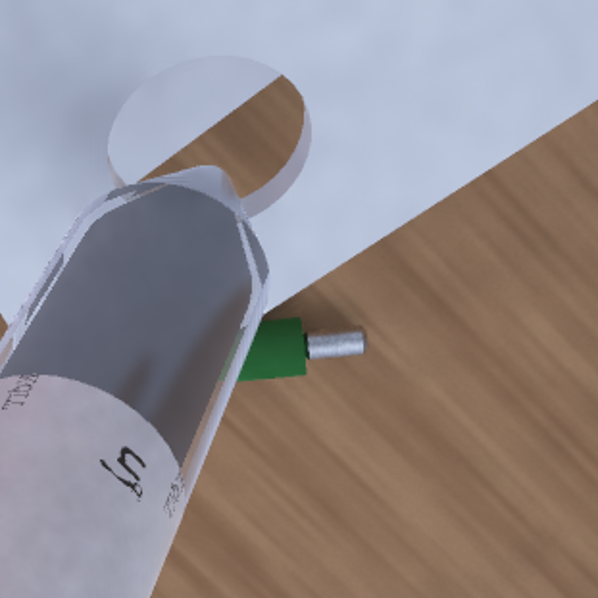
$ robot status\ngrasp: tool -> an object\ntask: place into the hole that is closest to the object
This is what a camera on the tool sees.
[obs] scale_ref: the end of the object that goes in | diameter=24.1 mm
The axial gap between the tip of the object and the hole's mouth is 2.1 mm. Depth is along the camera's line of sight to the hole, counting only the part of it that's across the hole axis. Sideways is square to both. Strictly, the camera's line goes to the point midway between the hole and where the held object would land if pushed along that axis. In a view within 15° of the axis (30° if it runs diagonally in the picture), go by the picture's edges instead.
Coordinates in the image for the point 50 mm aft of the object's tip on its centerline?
(90, 417)

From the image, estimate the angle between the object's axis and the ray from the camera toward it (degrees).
31°

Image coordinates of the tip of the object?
(208, 186)

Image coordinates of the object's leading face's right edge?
(232, 183)

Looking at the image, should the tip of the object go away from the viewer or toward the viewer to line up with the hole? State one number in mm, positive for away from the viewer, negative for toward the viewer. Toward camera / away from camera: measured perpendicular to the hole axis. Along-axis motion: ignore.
-4.4

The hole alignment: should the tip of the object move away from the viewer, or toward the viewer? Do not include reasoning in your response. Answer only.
Toward

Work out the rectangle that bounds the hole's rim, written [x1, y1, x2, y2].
[107, 56, 311, 229]

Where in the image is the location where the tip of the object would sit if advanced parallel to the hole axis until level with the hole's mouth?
(206, 177)

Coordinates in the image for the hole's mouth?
(208, 146)

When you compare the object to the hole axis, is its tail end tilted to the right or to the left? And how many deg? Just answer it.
Left, 19°

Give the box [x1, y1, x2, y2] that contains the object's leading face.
[184, 164, 232, 207]
